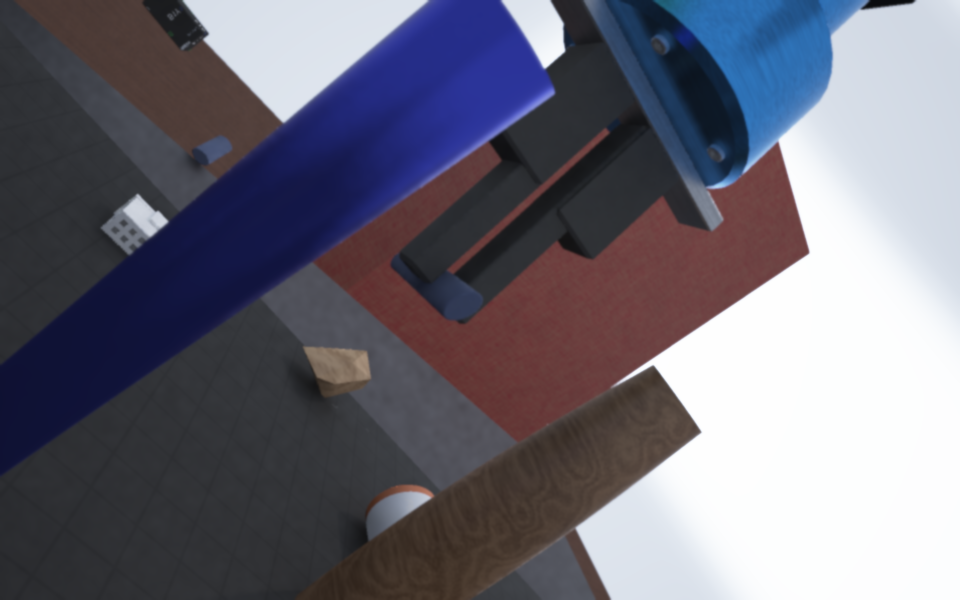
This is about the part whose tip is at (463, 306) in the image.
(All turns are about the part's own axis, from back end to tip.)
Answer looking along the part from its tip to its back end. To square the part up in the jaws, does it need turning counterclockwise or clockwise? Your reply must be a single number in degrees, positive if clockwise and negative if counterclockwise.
-19

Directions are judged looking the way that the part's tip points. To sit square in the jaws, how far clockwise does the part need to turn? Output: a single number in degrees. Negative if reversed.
19

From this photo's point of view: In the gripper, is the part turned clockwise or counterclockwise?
clockwise
